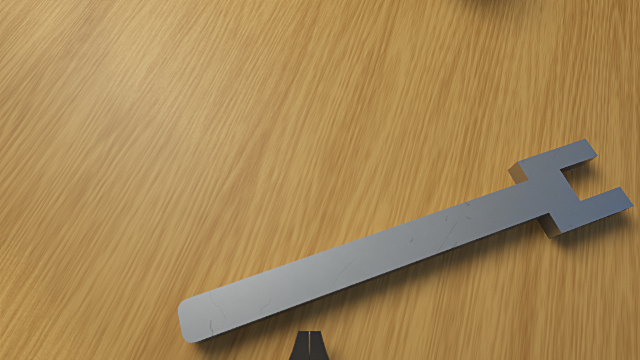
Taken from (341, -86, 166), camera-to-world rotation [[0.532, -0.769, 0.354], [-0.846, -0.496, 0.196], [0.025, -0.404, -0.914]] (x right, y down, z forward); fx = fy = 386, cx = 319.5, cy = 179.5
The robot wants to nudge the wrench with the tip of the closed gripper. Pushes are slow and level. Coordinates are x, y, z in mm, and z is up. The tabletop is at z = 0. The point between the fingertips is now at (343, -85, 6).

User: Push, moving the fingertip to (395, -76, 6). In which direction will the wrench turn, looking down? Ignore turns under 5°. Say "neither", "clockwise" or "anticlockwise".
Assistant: clockwise
